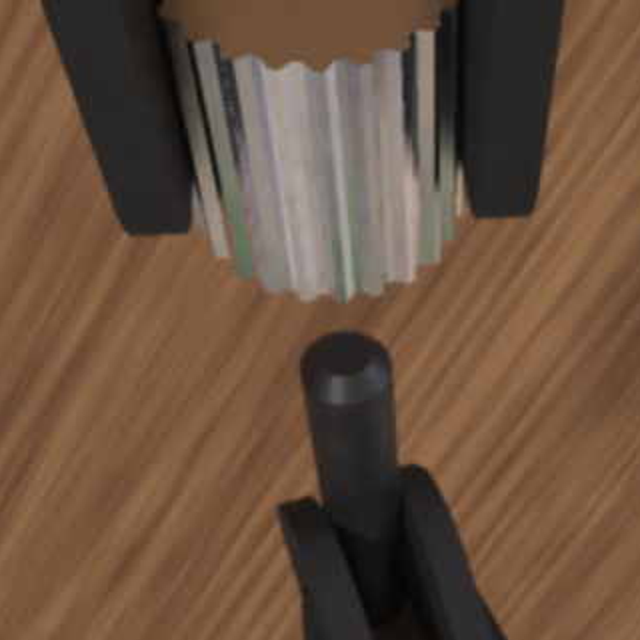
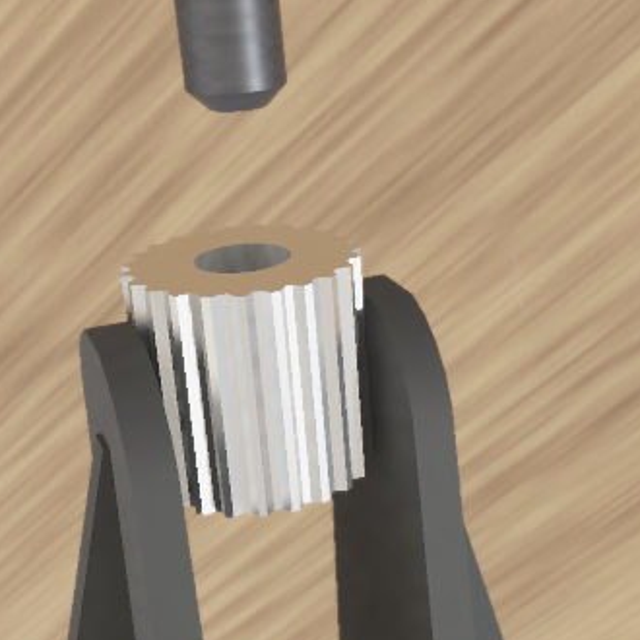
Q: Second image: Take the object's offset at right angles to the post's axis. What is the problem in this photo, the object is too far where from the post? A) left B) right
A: A
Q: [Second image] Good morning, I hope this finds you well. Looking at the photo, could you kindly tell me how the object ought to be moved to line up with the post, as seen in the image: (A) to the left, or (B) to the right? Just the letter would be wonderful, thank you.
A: B
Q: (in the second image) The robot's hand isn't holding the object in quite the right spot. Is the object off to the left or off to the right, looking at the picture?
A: It's off to the left.
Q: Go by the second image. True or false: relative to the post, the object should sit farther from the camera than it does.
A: False
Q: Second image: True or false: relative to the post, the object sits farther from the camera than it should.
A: True
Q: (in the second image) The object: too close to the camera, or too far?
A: Too far
